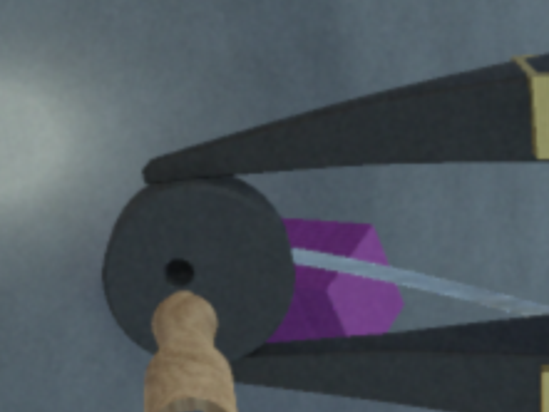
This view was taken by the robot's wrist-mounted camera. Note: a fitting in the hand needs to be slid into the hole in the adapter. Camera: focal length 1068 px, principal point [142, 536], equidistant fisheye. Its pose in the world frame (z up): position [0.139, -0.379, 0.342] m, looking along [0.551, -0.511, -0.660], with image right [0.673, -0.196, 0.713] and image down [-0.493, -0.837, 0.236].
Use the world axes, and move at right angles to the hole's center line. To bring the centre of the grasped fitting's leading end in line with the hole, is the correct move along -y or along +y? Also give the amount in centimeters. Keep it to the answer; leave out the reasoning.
0.19 cm -y

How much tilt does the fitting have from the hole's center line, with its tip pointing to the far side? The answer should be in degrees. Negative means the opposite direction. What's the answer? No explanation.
0

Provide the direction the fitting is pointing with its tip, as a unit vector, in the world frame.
[0.74, 0.01, -0.68]

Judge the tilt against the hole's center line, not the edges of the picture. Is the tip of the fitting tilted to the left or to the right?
The tip is tilted to the left.

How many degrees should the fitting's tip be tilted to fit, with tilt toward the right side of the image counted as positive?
3°

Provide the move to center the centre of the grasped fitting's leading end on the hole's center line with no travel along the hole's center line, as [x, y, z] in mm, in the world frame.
[-1.4, -1.9, -1.7]

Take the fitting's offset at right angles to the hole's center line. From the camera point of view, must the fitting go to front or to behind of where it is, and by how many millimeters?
To behind, 2.4 mm

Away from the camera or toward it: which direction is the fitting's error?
Toward the camera.
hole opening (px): [178, 273]
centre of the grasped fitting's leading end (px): [183, 305]
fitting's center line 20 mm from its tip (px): [185, 342]
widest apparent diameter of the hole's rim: 30 px
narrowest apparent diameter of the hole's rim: 28 px
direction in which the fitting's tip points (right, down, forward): [0.01, -0.53, 0.85]
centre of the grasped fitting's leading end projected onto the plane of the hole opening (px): [186, 263]
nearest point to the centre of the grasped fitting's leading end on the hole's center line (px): [174, 316]
